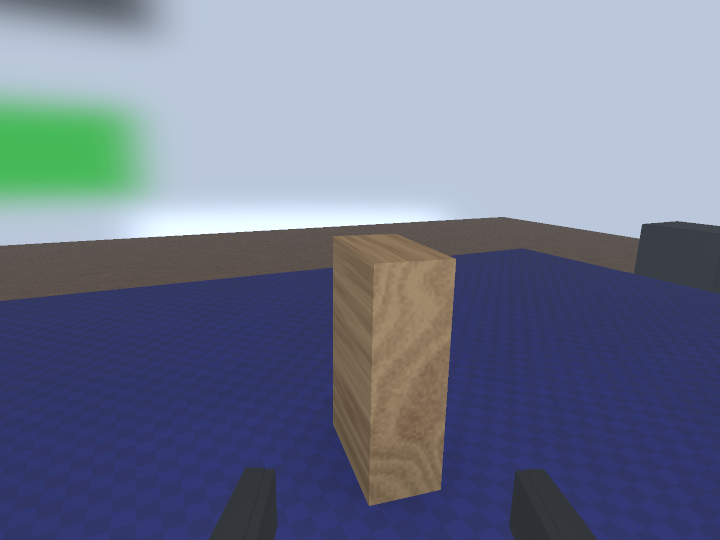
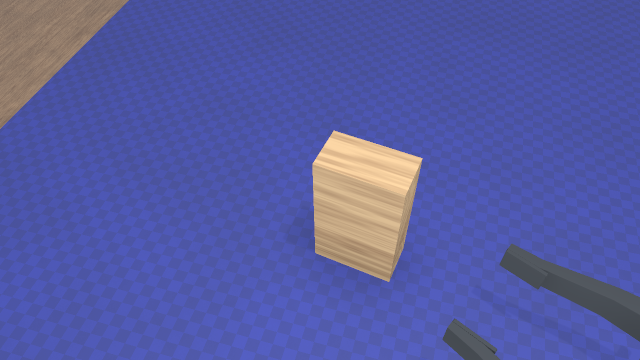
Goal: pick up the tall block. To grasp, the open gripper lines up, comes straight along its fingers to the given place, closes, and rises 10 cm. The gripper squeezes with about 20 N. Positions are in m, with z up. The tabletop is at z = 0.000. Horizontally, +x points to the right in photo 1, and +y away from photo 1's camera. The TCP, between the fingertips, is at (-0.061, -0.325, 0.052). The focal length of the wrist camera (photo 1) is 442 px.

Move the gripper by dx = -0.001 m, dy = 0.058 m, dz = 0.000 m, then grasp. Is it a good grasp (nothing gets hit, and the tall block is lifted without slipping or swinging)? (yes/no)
no

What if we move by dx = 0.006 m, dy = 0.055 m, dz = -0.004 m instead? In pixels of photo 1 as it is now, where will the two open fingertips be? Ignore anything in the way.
(322, 393) and (476, 395)

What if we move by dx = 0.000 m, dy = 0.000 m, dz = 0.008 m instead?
(275, 468) and (514, 469)

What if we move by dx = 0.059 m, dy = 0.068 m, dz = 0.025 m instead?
(466, 307) and (614, 308)

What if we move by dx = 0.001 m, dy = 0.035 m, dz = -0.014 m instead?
(300, 454) and (474, 455)

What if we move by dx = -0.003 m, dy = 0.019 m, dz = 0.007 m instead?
(277, 423) and (479, 425)

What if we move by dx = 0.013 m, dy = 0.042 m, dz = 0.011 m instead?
(338, 374) and (510, 375)
